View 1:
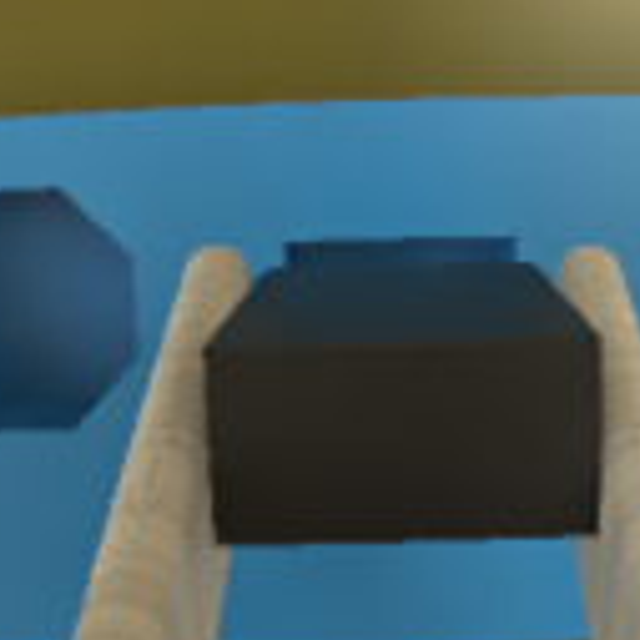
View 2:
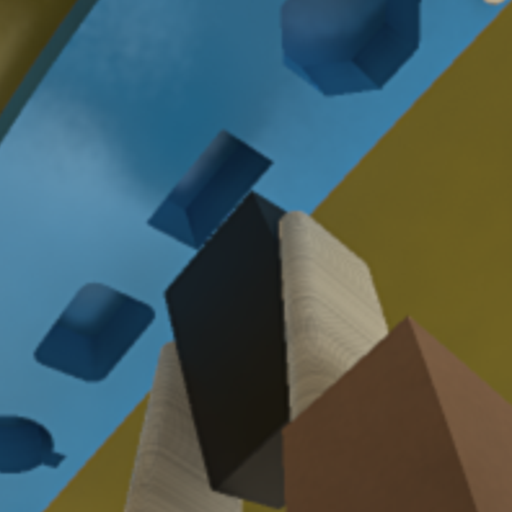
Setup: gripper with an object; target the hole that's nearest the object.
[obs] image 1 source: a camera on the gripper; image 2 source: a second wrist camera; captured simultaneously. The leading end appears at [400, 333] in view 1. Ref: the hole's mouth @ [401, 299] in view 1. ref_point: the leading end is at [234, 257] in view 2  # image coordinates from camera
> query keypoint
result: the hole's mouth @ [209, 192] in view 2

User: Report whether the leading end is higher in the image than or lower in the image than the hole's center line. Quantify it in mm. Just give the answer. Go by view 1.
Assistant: 0.0 mm
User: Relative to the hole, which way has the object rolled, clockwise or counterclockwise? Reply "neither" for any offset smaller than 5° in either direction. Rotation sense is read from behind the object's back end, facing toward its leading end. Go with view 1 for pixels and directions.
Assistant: neither
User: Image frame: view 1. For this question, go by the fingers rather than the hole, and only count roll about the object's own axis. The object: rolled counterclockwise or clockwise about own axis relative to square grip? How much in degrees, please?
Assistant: 1.5° counterclockwise
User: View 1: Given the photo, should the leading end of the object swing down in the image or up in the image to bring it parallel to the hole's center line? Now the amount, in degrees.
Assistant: 0.0°
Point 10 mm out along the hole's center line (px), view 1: [401, 312]
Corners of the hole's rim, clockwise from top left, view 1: [283, 241], [515, 235], [517, 357], [288, 363]
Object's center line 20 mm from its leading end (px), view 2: [261, 332]
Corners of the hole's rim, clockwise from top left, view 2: [222, 128], [274, 162], [197, 251], [145, 223]
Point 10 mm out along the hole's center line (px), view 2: [219, 219]
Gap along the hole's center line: 22.7 mm
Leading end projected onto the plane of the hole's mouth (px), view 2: [209, 192]
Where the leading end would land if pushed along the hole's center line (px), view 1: [400, 300]
